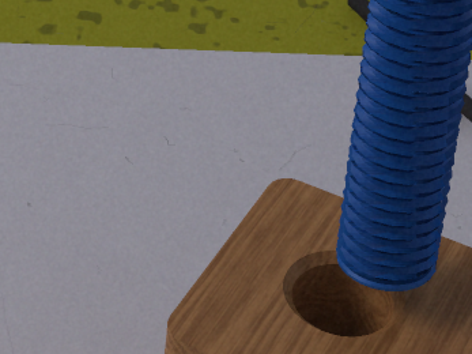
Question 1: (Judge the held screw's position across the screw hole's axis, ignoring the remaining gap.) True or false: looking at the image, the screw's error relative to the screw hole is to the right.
True
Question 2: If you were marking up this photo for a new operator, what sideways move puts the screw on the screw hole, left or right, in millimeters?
Left, 6.8 mm
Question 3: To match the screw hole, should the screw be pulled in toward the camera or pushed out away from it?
Pulled in
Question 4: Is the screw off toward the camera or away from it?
away
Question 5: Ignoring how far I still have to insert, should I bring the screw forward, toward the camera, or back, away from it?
I should bring it forward.
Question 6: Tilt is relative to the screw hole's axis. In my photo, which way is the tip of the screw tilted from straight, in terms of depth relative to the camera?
Toward the camera
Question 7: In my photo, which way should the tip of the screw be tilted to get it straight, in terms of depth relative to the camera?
Away from the camera
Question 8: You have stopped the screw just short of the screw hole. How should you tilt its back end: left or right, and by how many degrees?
Right, 2°
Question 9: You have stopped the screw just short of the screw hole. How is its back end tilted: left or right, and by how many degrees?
Left, 2°
